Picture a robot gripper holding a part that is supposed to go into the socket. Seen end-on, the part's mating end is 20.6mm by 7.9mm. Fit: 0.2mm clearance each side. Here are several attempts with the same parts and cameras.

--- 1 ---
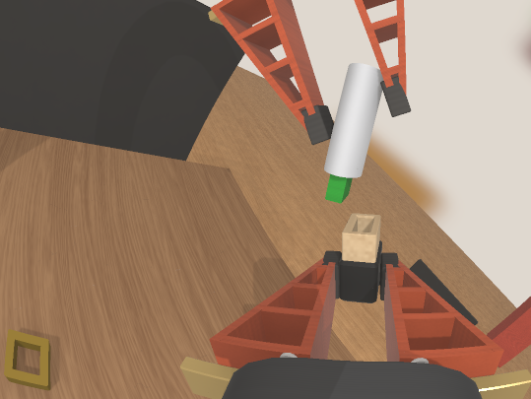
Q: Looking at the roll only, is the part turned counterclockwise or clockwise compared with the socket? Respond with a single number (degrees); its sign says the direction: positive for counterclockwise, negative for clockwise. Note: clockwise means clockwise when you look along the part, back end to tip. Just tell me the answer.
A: 0
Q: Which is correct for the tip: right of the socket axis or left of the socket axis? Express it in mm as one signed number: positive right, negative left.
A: -12.9
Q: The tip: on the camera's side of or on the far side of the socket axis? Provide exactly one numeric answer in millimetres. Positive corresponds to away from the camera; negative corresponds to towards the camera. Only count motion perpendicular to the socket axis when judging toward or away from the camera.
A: 2.0
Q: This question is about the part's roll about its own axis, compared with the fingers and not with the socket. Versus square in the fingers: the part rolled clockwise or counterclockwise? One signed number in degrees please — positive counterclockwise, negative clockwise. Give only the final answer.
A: 2
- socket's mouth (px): (362, 223)

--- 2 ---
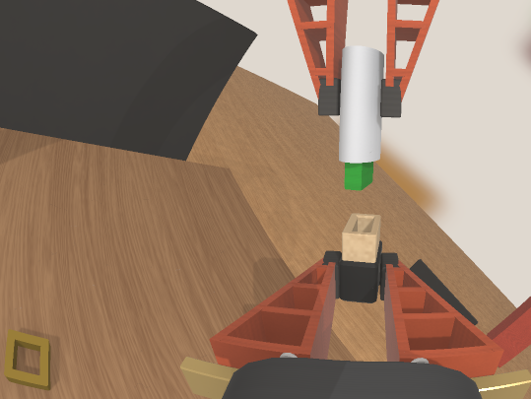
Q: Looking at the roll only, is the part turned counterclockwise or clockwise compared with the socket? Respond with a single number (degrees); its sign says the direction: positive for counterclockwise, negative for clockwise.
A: -9
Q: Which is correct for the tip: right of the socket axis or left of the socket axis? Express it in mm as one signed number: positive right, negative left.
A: -2.2
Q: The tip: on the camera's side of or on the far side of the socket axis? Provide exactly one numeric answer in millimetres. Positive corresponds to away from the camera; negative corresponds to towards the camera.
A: -0.5
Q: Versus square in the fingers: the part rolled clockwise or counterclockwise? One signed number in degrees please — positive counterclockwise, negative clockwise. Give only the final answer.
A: -9
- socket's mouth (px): (362, 223)

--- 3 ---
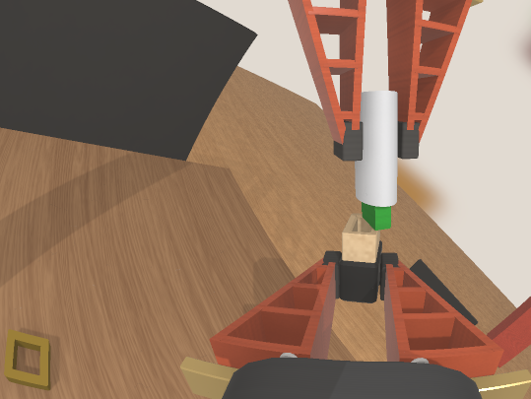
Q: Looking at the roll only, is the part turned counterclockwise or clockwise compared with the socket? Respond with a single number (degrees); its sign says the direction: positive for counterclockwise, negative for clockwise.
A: 25
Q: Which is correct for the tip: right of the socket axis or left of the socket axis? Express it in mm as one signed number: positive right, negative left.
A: 6.3
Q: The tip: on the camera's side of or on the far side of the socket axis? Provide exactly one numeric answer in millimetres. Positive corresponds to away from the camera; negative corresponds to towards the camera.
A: -0.1
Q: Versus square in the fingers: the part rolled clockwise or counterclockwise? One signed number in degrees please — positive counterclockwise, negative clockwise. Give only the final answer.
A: 0
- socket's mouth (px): (362, 223)

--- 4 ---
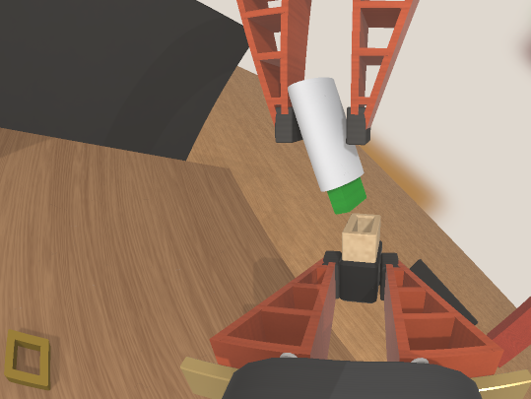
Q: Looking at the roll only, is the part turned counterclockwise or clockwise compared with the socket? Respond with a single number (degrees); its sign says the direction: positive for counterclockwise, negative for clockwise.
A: -18
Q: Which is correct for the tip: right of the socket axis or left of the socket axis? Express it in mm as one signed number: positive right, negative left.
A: -5.7
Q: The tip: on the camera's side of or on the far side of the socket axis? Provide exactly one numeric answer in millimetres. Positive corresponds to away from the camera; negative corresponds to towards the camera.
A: 1.0
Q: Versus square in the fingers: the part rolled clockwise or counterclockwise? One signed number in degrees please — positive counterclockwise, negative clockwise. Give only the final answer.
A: -18
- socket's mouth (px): (362, 223)

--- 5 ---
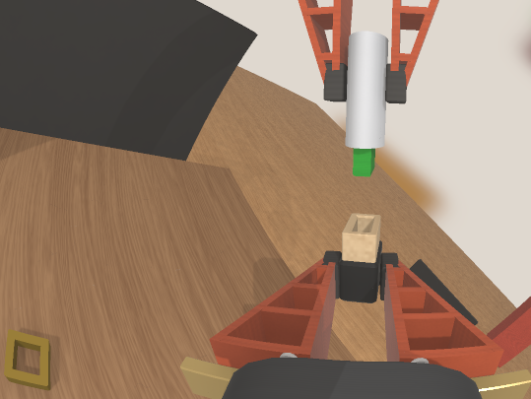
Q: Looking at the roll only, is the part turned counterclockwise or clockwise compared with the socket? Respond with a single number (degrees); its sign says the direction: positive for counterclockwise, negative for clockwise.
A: 0
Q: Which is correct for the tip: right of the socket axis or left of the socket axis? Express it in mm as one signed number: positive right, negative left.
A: 0.0
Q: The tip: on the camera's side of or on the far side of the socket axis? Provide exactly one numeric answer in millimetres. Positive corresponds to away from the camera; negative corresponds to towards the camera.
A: 0.0
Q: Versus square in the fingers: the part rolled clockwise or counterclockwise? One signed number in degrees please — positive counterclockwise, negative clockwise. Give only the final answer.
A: 0
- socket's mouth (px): (362, 223)

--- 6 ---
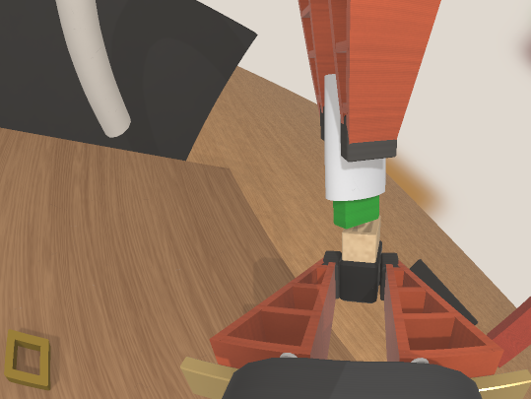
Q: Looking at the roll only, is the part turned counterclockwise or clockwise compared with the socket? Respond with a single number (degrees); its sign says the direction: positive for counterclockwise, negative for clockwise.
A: -38
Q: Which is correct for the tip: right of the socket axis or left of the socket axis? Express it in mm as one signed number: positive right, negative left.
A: -2.8
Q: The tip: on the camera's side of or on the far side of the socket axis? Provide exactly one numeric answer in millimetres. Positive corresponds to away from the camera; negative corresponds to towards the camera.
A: -13.7
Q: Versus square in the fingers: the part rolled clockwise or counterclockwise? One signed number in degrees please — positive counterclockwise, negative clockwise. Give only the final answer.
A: 22
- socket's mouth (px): (362, 223)

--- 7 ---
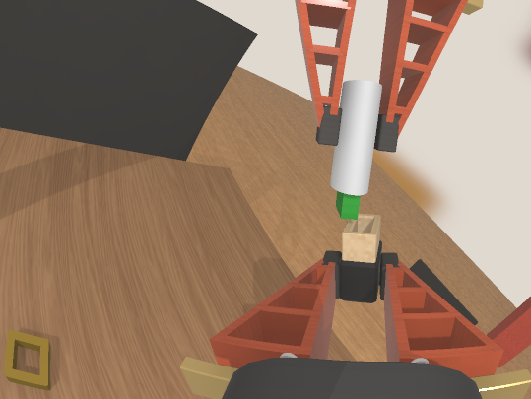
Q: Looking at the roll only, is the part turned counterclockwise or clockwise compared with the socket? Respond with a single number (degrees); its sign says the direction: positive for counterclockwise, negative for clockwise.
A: 19
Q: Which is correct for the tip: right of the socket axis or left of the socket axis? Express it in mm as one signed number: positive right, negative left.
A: -8.7
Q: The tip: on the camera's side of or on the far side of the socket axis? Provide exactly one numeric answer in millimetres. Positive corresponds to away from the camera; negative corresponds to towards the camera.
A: 1.1
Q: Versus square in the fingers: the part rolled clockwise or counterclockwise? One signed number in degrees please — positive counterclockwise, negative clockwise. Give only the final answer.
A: 0
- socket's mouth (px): (362, 223)

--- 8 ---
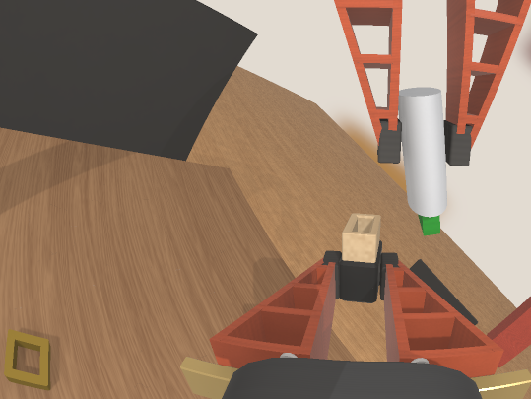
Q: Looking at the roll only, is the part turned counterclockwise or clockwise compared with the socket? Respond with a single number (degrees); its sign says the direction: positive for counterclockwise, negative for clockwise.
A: 5
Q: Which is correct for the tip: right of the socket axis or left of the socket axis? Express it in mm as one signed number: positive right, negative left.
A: 32.1
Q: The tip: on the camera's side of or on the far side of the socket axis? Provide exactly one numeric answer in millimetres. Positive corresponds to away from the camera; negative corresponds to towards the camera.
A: -3.1
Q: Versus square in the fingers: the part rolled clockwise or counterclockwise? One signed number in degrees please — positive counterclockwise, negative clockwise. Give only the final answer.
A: 1
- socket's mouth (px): (362, 223)
